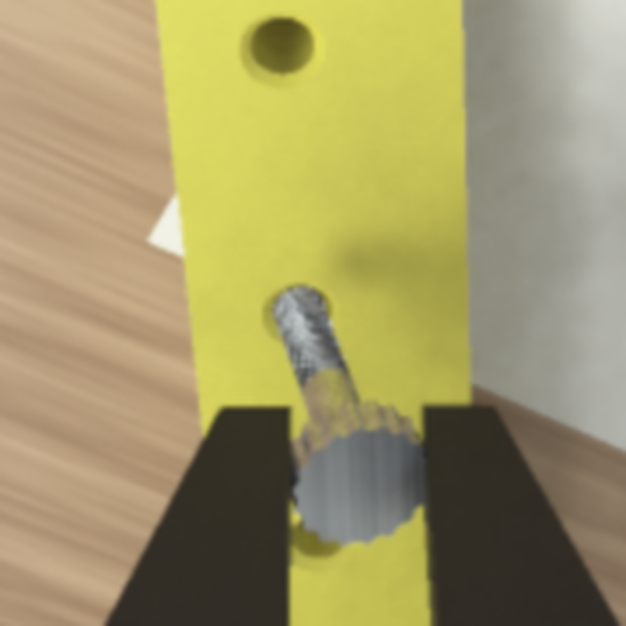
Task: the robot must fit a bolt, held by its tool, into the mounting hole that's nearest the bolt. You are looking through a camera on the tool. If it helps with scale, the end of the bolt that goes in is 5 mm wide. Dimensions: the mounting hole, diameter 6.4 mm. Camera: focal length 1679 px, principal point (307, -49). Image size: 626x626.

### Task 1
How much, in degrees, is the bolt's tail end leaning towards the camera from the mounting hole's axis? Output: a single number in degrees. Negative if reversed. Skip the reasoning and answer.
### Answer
+4
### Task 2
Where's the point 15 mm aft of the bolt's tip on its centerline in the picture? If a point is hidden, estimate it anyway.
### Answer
(331, 398)
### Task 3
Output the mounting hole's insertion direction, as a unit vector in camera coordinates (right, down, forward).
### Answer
[0.01, -0.42, 0.91]
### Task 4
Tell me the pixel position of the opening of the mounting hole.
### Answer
(301, 316)
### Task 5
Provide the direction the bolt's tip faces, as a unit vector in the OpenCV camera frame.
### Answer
[-0.21, -0.36, 0.91]
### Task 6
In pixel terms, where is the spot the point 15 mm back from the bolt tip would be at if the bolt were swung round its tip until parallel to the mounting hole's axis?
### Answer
(294, 408)
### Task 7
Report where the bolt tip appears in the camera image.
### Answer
(297, 306)
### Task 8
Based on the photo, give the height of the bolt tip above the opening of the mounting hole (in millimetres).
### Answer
7.9
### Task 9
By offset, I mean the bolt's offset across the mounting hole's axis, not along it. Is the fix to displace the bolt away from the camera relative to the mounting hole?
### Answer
Yes
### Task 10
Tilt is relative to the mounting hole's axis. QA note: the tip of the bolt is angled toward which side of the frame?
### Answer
Left
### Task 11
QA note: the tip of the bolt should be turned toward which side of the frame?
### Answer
Right
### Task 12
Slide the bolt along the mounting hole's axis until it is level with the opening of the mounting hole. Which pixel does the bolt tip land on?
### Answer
(299, 259)
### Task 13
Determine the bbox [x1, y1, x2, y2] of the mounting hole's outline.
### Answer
[271, 291, 332, 340]
